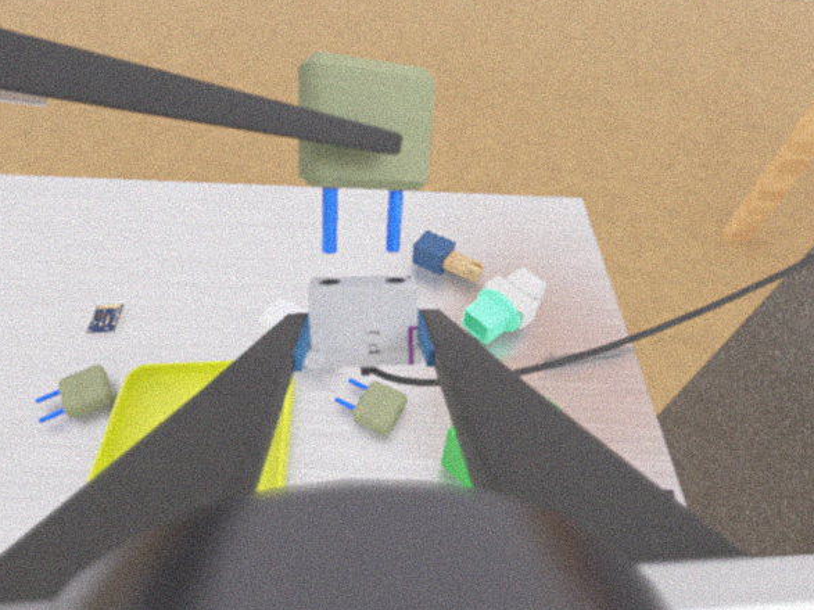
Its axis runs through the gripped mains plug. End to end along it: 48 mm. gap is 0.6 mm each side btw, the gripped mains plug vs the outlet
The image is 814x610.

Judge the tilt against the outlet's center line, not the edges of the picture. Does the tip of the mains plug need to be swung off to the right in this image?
Yes.
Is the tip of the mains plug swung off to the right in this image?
No.
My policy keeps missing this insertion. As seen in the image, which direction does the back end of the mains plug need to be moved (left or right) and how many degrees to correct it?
Left, 4 degrees
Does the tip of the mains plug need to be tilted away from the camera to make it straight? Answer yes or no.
yes
